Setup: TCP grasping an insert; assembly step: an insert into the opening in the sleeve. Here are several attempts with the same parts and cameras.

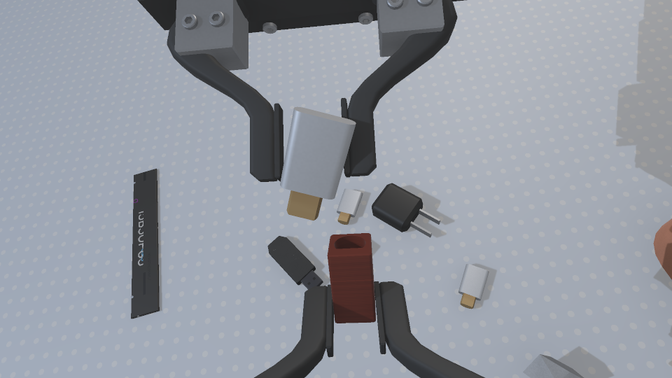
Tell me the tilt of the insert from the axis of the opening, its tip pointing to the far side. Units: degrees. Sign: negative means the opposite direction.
3
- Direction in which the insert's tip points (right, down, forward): [-0.23, 0.89, 0.39]

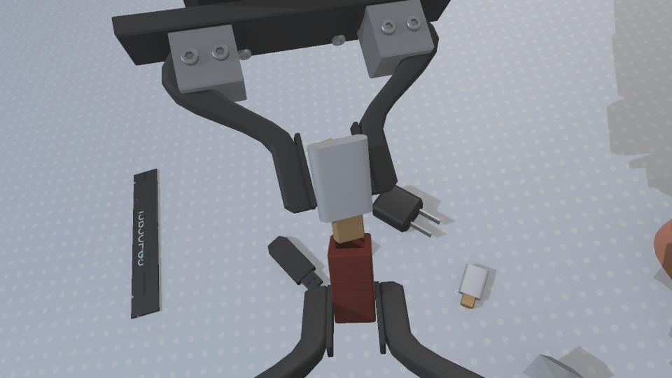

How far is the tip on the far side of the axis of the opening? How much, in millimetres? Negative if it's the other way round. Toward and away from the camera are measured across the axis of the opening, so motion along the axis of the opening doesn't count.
0.1

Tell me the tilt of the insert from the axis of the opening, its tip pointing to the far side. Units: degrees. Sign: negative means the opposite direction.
2
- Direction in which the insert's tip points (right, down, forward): [0.12, 0.91, 0.41]

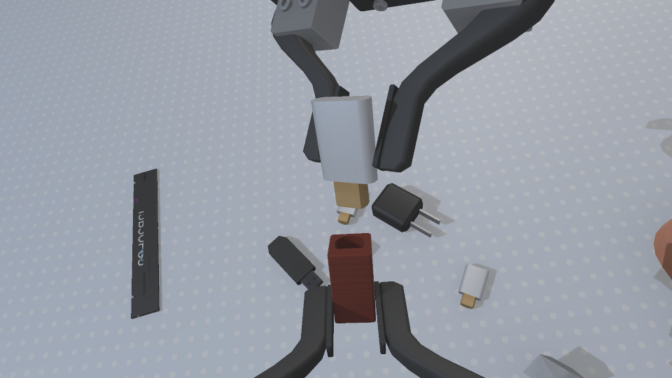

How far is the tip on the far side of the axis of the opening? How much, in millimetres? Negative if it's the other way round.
-2.1

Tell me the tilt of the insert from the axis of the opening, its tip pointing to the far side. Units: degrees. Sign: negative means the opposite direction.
0
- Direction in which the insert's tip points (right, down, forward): [0.12, 0.92, 0.38]

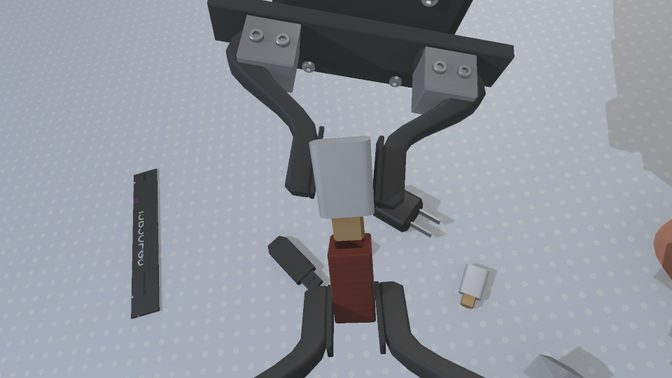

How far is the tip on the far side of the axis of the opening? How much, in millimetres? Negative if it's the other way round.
0.0

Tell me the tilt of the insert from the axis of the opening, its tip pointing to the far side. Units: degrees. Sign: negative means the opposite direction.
0
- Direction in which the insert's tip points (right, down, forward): [0.10, 0.92, 0.38]

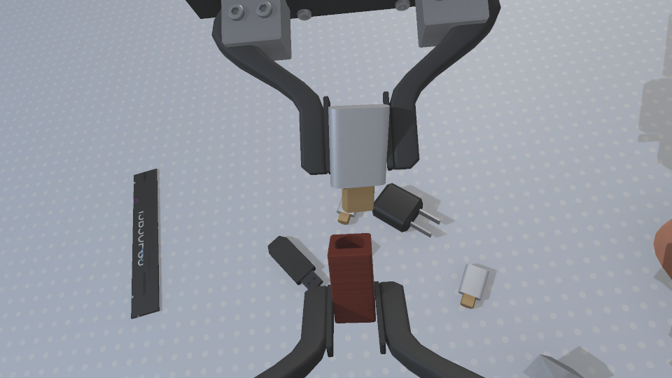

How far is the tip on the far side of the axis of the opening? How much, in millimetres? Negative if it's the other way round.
1.2

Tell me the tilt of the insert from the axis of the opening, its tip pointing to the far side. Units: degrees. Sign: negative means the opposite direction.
-2
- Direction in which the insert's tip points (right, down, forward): [0.01, 0.94, 0.35]

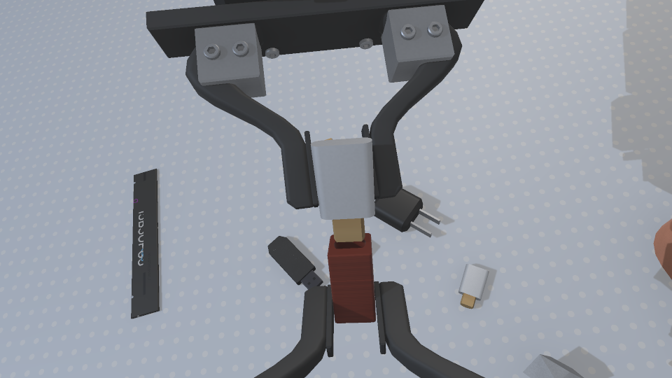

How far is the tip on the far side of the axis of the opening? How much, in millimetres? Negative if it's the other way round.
0.0

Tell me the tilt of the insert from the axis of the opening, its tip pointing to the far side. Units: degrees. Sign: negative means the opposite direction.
0
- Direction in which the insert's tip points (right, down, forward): [0.09, 0.92, 0.38]

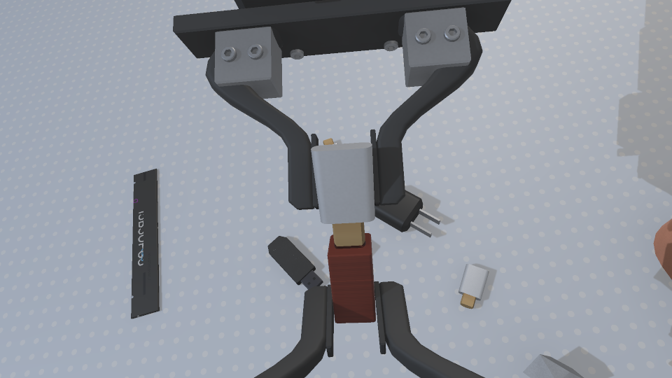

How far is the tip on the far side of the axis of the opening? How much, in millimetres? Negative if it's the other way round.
0.0

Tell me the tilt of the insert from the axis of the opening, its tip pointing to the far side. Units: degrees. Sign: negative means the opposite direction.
0
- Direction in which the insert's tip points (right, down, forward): [0.09, 0.92, 0.38]

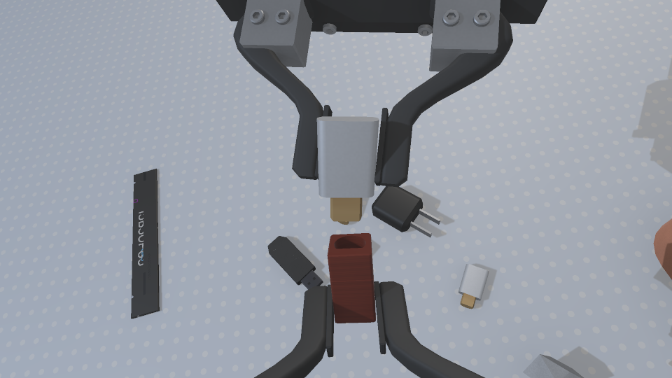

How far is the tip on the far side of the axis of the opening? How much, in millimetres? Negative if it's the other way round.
1.7

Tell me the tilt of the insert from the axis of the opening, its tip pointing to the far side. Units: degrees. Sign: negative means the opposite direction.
0
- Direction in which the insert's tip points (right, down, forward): [-0.01, 0.92, 0.38]
